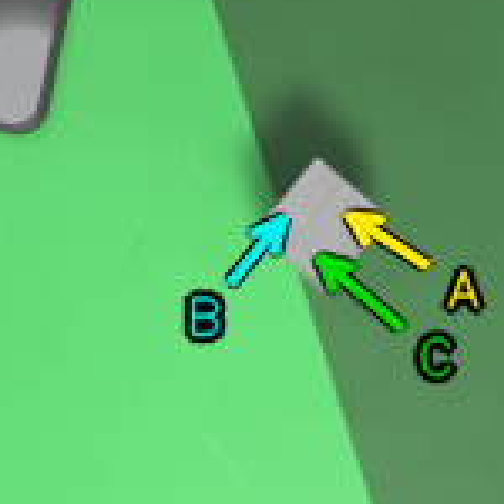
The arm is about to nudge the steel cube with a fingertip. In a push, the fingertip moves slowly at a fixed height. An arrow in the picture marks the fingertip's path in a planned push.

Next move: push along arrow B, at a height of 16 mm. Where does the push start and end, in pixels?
From [232, 280] to [281, 220]

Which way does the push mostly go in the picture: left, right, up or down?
up

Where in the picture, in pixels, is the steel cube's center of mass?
[320, 229]

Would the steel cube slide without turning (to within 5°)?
No.
